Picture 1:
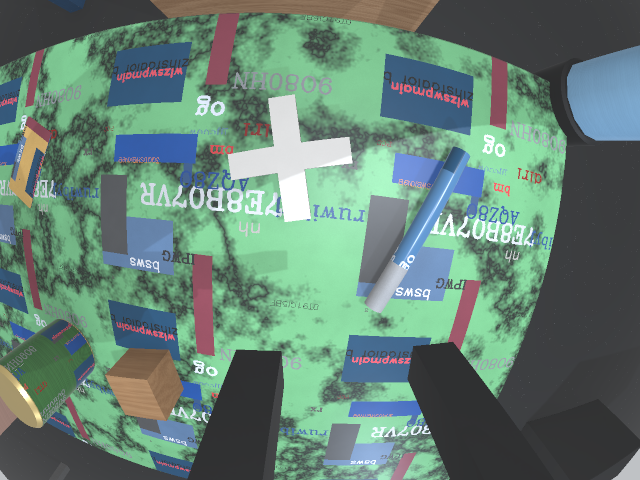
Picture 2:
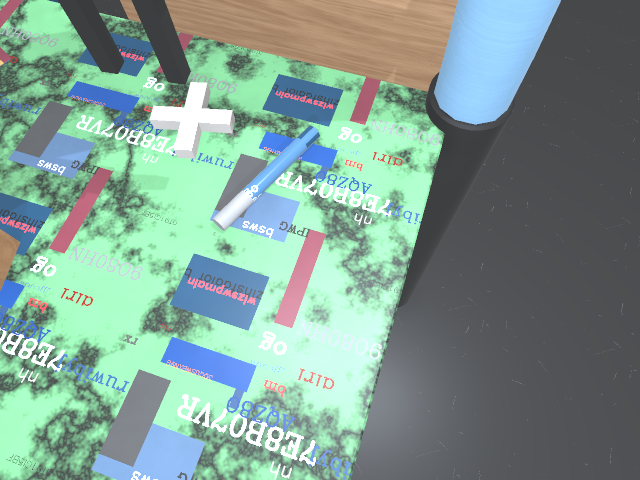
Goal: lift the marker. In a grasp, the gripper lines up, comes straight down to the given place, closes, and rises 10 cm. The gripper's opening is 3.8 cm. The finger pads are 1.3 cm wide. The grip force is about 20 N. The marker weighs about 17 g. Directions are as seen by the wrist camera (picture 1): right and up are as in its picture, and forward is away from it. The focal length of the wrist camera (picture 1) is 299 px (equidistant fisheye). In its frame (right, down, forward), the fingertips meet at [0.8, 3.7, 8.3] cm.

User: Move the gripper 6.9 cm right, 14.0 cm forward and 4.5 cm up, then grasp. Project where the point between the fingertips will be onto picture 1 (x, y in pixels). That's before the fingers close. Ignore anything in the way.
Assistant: [419, 229]

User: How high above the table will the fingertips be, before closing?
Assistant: 0.3 cm

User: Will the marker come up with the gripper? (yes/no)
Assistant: yes

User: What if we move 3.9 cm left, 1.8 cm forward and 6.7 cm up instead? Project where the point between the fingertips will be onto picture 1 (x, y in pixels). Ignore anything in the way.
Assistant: [234, 156]

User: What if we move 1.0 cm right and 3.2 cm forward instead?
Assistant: [366, 332]
